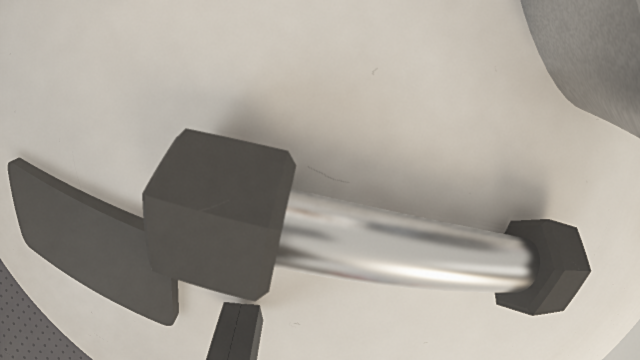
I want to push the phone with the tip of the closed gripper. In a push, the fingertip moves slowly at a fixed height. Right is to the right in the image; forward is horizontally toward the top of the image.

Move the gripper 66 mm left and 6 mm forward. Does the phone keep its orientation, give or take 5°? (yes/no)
no
